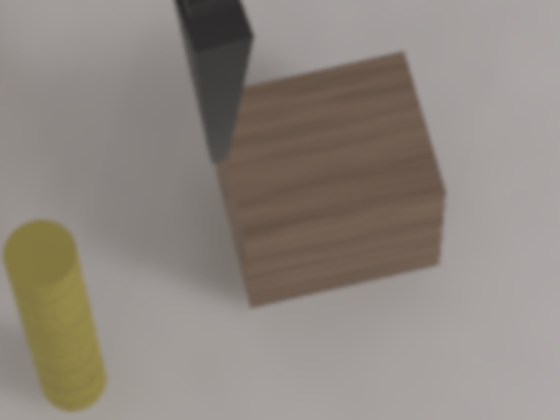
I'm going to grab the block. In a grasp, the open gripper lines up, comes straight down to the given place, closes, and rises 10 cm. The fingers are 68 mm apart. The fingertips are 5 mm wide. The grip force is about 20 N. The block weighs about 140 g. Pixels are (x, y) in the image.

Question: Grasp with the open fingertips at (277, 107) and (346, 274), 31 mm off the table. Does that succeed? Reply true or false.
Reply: true
